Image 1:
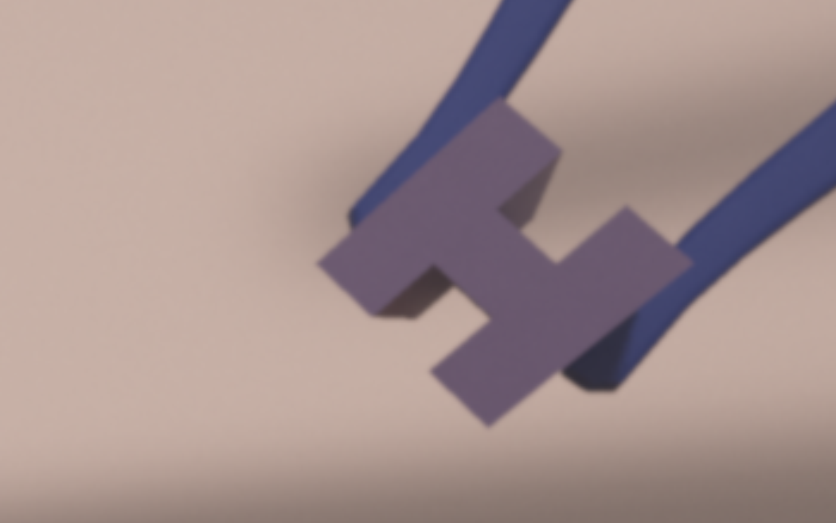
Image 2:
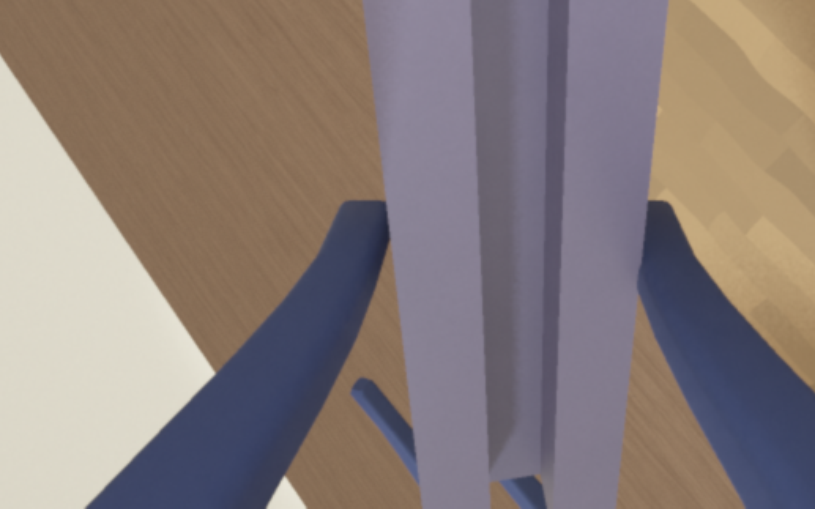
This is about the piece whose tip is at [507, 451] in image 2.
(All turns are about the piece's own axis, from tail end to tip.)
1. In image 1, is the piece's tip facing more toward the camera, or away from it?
Toward

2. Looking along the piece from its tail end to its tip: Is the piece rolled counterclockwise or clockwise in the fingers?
Counterclockwise

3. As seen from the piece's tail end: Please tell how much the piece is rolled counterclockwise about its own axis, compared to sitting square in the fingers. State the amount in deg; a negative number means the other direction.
+9.1

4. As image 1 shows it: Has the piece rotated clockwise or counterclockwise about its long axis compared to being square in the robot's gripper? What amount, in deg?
Clockwise, 9.1 deg
